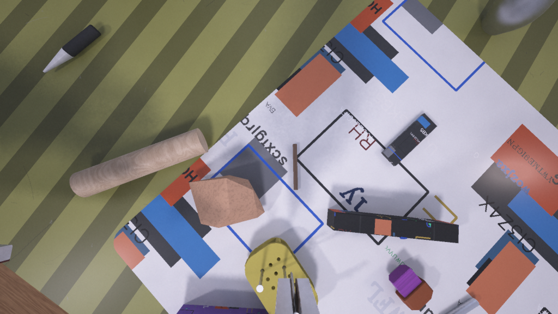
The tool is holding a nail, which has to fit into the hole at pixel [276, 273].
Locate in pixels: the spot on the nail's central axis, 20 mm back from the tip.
[292, 285]

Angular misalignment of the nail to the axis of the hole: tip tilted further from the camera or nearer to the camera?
nearer

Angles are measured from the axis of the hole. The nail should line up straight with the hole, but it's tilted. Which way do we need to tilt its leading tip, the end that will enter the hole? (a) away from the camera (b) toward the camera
a

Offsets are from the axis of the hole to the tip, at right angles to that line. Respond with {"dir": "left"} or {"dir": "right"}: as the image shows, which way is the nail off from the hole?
{"dir": "right"}

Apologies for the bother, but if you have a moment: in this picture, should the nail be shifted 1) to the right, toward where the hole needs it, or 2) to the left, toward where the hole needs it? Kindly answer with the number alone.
2

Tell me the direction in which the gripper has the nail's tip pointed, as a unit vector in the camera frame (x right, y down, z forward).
[0.00, 0.00, 1.00]

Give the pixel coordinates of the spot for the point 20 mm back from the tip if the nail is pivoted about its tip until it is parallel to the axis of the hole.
[293, 282]

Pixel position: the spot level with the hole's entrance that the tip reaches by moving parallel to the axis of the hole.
[289, 262]

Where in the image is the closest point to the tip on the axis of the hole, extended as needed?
[276, 283]

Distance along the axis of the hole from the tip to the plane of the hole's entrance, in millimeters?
20.7 mm

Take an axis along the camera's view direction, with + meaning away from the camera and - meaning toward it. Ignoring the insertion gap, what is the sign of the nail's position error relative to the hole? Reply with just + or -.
-

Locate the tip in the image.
[291, 271]

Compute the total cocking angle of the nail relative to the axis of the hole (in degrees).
6
